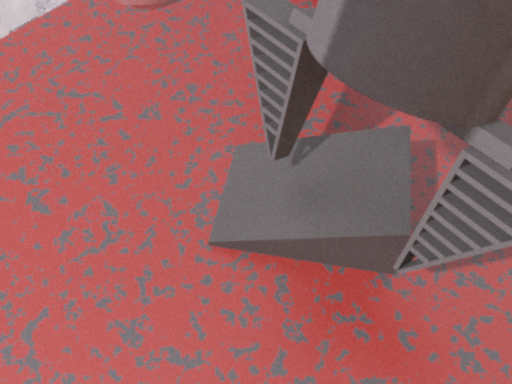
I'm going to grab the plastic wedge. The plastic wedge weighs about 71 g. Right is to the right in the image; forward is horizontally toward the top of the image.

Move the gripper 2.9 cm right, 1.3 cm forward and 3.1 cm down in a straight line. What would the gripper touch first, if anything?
The plastic wedge
